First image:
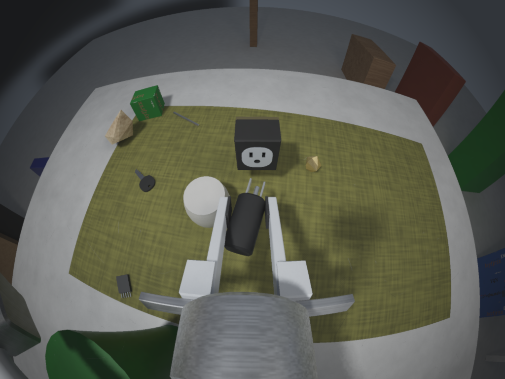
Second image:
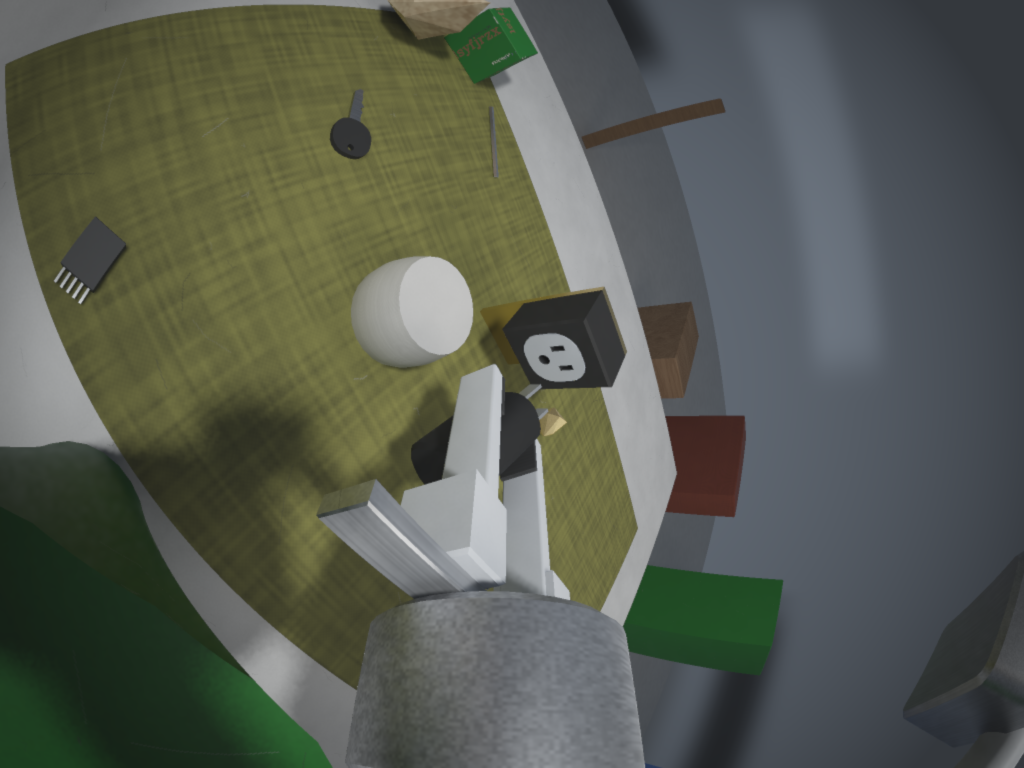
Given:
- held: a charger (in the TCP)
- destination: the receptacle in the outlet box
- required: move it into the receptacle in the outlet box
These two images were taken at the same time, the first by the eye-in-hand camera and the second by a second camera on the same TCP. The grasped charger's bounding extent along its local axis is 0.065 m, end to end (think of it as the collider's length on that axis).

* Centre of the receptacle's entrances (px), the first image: (257, 158)
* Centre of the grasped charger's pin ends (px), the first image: (257, 184)
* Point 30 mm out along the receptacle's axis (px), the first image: (257, 183)
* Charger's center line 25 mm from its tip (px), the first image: (250, 208)
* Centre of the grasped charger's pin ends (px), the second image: (530, 397)
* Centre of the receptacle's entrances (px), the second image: (553, 359)
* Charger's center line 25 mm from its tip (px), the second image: (500, 423)
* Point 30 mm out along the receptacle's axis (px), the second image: (529, 396)
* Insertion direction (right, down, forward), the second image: [0.45, -0.65, 0.62]
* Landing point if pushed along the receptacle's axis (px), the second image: (554, 359)
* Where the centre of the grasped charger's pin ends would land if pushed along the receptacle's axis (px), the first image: (257, 157)

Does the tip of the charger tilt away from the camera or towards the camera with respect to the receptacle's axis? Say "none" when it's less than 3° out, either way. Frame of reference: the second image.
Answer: Away

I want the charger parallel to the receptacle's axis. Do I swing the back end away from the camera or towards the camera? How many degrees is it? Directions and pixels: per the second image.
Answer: 10° away

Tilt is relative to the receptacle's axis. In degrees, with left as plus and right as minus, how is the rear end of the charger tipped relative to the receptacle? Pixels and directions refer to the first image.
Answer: +16°

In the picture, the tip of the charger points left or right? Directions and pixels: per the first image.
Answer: right
